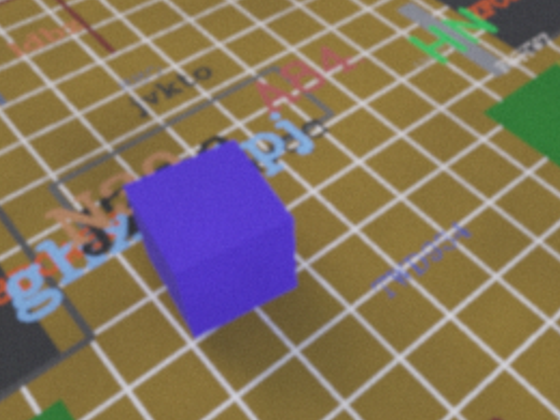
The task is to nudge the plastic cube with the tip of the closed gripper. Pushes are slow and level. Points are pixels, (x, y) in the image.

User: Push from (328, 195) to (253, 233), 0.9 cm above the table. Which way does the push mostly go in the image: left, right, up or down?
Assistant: left

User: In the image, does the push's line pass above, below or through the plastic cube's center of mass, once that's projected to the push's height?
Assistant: Through it

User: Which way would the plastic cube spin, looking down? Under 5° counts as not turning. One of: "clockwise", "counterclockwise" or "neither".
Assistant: neither
